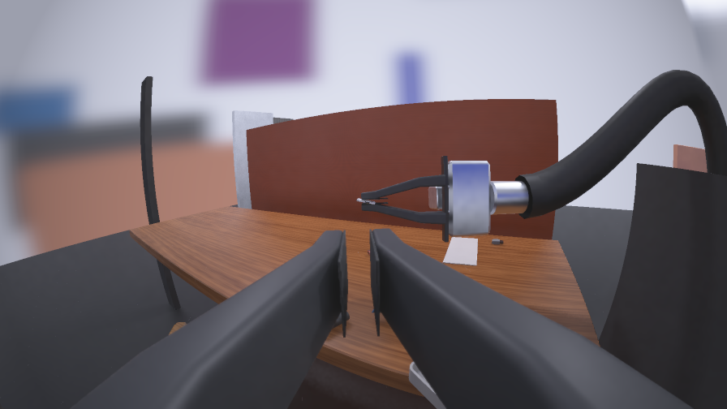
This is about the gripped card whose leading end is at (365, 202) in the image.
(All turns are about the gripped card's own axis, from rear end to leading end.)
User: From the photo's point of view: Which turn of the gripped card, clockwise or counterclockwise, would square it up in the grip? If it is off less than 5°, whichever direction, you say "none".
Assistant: counterclockwise
